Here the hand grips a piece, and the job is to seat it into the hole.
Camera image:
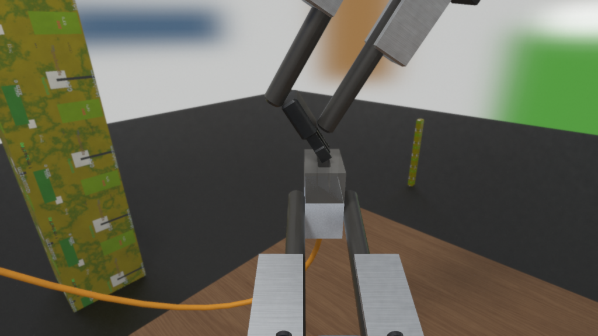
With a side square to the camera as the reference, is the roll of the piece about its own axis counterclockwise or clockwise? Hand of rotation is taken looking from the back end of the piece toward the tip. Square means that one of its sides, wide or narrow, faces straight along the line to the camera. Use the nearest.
clockwise

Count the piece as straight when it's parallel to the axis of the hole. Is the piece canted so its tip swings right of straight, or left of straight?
Right

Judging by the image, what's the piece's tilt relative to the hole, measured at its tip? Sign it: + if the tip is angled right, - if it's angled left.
32°

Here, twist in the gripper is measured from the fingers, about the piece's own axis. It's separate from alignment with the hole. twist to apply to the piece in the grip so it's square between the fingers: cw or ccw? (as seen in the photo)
ccw

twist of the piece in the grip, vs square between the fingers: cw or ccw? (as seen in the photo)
cw

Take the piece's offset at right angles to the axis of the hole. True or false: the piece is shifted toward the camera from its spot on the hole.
False

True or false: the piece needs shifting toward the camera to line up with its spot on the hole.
True
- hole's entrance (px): (323, 160)
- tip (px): (325, 154)
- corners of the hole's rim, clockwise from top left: (316, 153), (328, 153), (331, 167), (318, 167)
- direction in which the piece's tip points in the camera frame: [0.54, 0.76, 0.38]
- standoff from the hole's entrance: 2.2 mm
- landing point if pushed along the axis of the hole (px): (325, 157)
